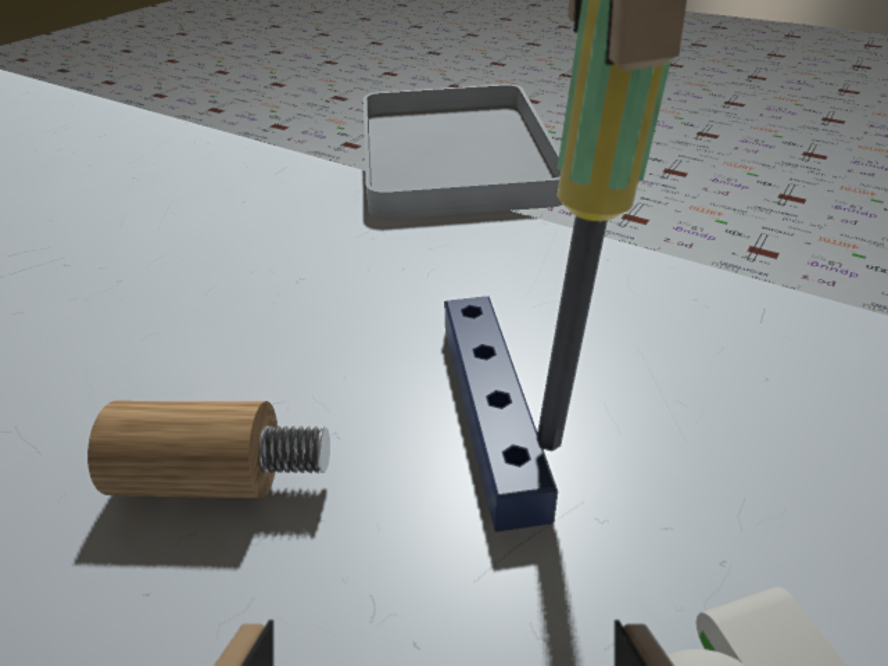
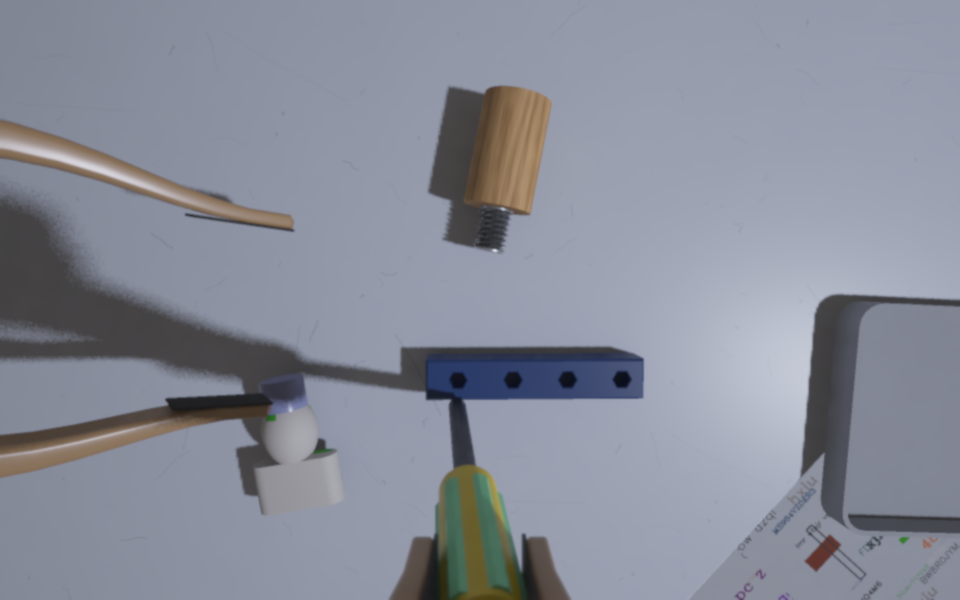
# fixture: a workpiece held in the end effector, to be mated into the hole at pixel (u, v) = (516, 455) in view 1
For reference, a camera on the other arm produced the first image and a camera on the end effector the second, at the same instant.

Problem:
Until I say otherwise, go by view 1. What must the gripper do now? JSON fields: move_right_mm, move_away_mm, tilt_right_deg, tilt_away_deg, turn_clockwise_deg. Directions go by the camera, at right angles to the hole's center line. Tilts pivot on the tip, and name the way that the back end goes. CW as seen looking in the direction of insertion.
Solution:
{"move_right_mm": -9.9, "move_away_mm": -2.9, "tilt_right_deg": -4, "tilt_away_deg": -4, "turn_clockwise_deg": 1}
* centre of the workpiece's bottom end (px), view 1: (548, 443)
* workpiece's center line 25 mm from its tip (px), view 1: (559, 384)
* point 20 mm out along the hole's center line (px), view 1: (518, 412)
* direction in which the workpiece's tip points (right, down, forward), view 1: [-0.05, 0.82, 0.58]
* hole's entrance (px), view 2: (457, 380)
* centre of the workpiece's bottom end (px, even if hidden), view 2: (456, 404)
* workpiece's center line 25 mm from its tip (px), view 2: (459, 423)
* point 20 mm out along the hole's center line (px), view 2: (457, 390)
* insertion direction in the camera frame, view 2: [-0.04, -0.06, 1.00]
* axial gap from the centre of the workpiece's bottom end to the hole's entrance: 3.9 mm
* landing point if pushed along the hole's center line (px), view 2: (457, 401)
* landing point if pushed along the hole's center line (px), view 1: (547, 452)
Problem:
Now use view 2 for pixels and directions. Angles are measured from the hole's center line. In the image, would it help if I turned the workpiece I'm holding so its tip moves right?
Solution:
Yes
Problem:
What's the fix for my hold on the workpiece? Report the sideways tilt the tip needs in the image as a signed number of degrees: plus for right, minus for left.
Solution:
3°
